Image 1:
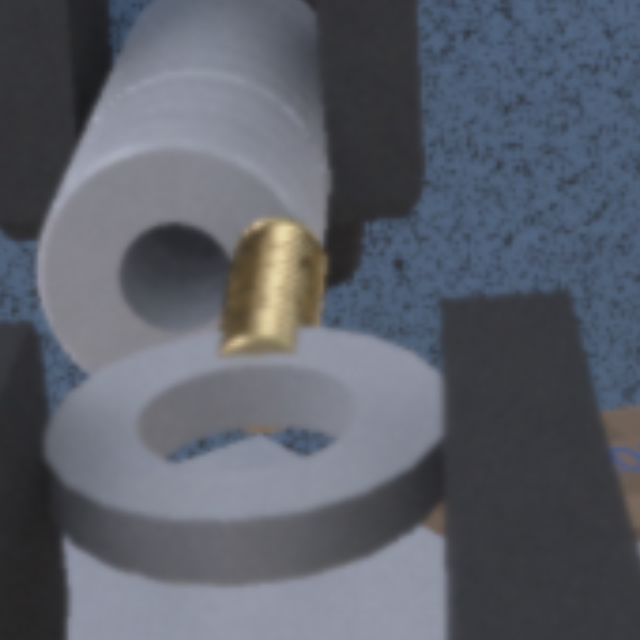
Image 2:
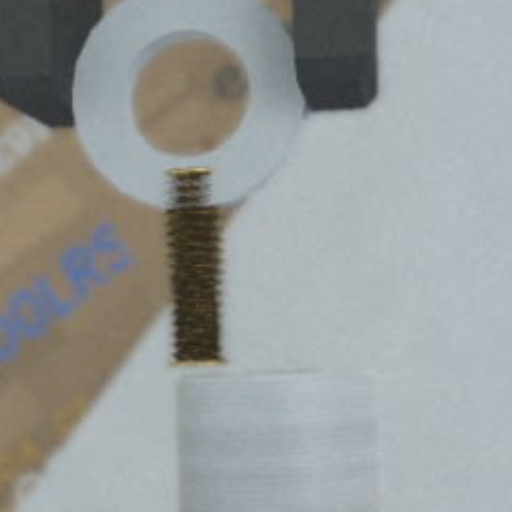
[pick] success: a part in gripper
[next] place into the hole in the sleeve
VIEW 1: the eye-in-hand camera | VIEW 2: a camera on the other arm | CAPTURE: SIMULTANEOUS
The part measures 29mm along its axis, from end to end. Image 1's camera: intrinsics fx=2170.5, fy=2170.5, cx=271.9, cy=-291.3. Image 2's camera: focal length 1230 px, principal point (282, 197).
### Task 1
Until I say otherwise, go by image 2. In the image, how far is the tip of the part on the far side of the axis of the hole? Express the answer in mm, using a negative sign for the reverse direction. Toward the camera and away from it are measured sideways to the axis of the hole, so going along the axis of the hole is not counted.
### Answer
-0.1
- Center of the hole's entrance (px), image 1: (176, 277)
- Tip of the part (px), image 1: (279, 259)
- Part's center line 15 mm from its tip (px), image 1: (259, 390)
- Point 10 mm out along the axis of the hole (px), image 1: (153, 361)
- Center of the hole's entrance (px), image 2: (276, 372)
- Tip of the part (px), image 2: (198, 365)
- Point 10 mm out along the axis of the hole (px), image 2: (270, 238)
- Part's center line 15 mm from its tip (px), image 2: (191, 165)
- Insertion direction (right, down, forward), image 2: [0.04, 0.99, -0.12]
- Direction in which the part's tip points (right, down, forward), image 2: [0.04, 0.99, -0.12]
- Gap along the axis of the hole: 0.7 mm
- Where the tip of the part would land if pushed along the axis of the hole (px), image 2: (198, 375)
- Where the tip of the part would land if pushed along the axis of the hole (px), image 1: (280, 254)
